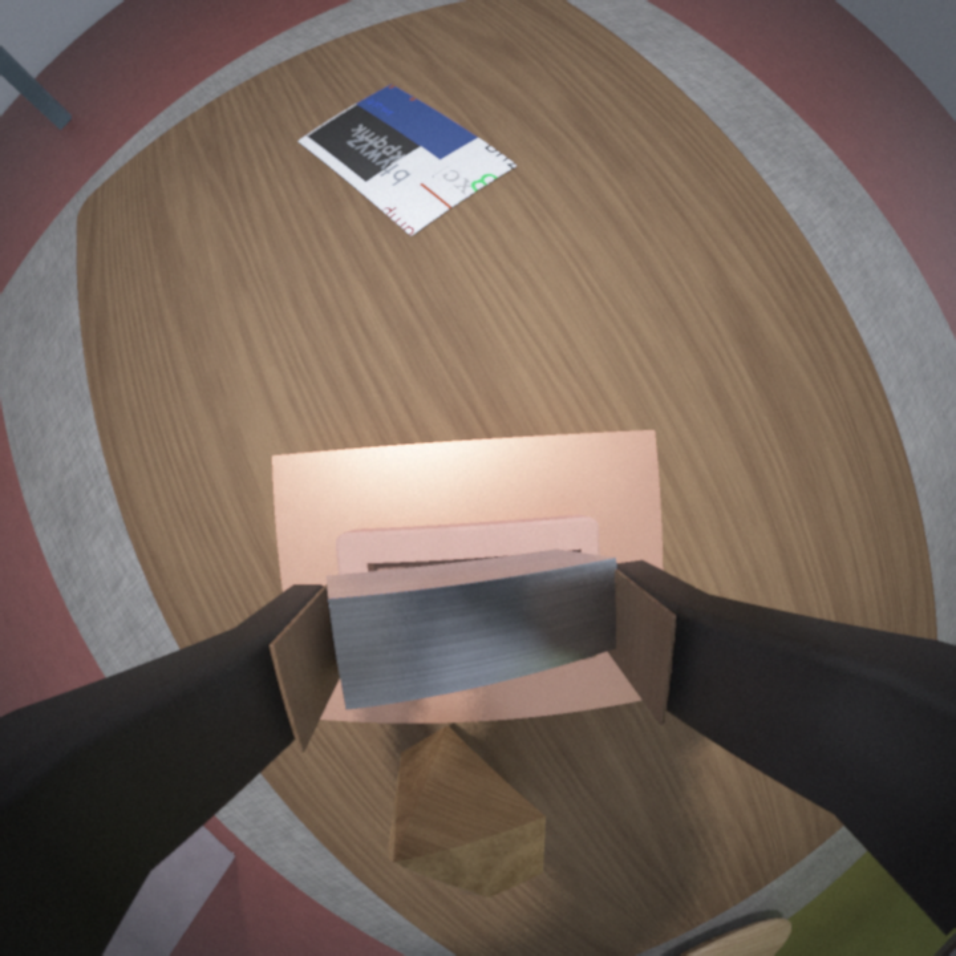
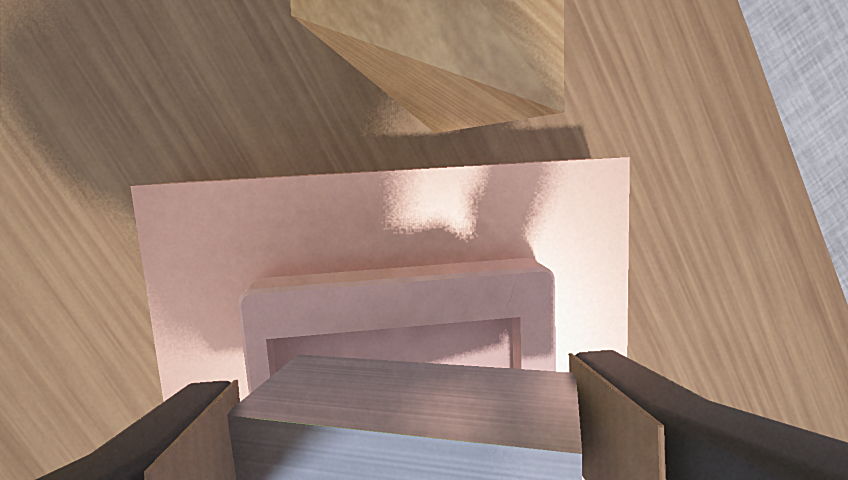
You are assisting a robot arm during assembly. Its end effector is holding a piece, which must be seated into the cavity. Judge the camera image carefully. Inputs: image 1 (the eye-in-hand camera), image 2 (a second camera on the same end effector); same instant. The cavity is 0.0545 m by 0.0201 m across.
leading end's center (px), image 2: (428, 409)
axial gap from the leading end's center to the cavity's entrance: 13.6 mm
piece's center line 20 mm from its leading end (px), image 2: (394, 479)
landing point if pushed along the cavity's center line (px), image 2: (421, 378)
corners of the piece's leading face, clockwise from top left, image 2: (298, 354), (575, 372), (575, 471), (308, 439)
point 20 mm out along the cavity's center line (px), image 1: (476, 621)
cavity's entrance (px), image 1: (476, 597)
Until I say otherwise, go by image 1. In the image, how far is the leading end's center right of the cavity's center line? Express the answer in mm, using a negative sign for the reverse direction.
-5.0
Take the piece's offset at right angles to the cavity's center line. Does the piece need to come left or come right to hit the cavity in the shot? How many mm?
Right, 5.0 mm
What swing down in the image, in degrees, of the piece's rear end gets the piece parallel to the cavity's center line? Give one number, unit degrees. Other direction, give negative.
2.6
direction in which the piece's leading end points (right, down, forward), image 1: [-0.37, 0.09, 0.92]
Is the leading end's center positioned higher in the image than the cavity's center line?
yes
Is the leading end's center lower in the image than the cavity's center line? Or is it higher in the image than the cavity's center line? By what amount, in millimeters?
higher, 1.6 mm
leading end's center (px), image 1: (453, 605)
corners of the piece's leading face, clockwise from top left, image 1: (326, 575), (556, 548), (560, 623), (337, 662)
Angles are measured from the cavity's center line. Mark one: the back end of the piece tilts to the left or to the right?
right
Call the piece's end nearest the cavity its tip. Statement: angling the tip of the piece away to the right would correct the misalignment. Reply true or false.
true
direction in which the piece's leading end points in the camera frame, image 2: [0.27, -0.19, 0.95]
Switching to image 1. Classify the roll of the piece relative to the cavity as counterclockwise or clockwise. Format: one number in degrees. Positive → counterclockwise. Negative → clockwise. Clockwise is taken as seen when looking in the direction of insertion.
0.0
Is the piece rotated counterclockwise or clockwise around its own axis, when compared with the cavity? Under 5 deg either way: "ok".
ok
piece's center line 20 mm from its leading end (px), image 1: (488, 628)
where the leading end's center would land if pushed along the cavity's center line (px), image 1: (456, 590)
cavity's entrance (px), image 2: (399, 372)
